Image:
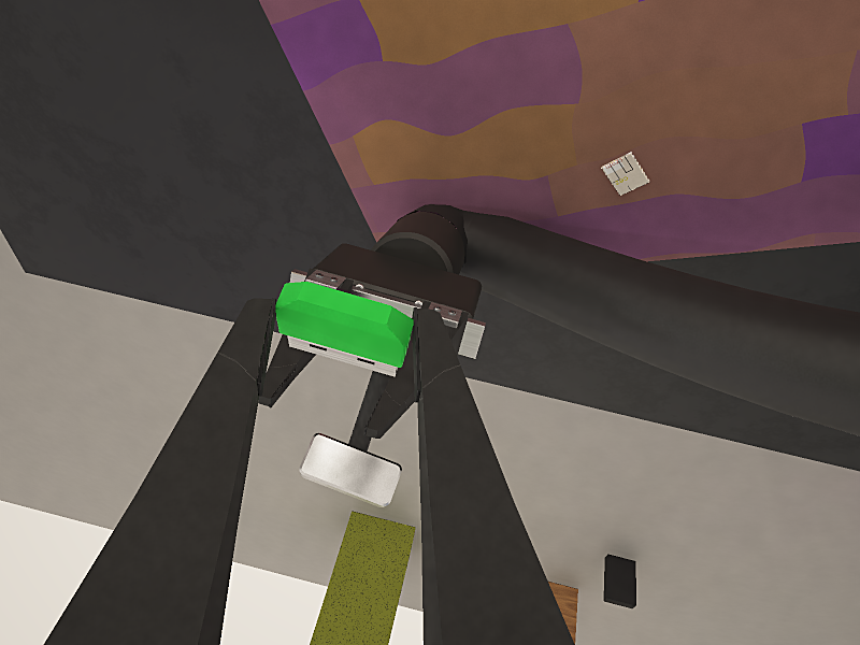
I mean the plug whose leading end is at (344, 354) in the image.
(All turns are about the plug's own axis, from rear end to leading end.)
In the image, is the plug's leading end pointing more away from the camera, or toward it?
Away
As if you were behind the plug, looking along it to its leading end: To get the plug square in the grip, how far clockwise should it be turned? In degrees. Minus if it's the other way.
-15
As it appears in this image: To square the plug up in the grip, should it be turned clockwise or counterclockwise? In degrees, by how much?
15° counterclockwise
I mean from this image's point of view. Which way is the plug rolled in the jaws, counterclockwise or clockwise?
Clockwise
